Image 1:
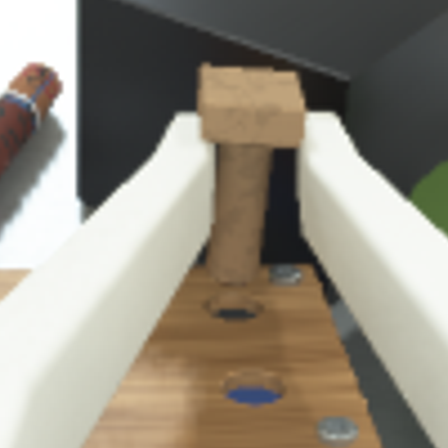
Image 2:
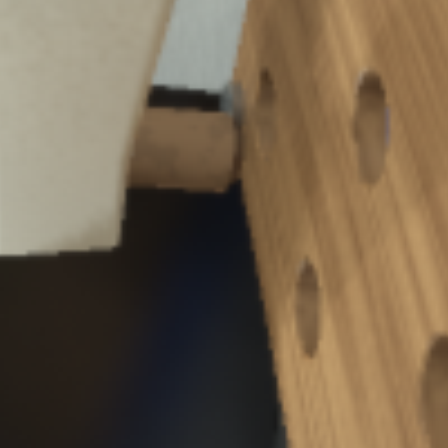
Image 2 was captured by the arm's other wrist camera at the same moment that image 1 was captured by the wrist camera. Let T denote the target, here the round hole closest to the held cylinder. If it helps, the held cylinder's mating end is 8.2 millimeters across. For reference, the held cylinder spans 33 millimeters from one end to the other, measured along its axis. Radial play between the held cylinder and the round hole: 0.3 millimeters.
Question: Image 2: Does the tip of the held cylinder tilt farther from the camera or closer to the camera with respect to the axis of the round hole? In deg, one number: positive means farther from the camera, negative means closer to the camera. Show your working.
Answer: If it were straight, the held cylinder would be seen about 78° from end-on
It's seen about 77° from end-on
Its rear end leans 78 - 77 = 1° closer to the camera, so its tip points farther from the camera
Answer: 1
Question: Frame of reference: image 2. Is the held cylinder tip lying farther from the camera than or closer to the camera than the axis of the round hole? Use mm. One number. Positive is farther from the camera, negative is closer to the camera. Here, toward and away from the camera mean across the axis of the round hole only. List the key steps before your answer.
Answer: Image 2: tip at (238,153), round hole at (265,115)
Image 1: tip at (231,277), round hole at (234,305)
Let g be the gap along the axis, d the offset away from image 2's camera, and s the offset downward in image 2
s ≈ 3.9 mm
In image 2 it looks 2.9 mm out along the axis: 0.97 g + 0.23 d = 2.9
In image 1 it looks -0.6 mm across the axis (right is positive): 0.58 d - 0.82 s = -0.6
Solving: g = 1.9 mm, d = 4.5 mm
Answer: 4.5
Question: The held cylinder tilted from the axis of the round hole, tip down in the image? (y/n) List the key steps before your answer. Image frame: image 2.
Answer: Tip at (238,153)
10 mm back along its center line: (143,146)
If it were straight, that would be at (142,154)
The difference has a component of 8.7 px up in the image
At about 9.74 px/mm, that's 8.7 / 9.74 = 0.9 mm
Its rear end leans asin(0.9 / 10) = 5° that way, so its tip points down in the image
Answer: yes
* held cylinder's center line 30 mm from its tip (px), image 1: (250,103)
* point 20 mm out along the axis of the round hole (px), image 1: (238,187)
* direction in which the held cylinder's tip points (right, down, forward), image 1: [-0.10, 0.96, 0.27]
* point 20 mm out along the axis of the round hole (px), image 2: (67,116)
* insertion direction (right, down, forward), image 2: [1.00, -0.01, 0.06]
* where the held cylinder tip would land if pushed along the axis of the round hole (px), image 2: (255,153)
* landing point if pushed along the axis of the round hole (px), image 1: (230,288)
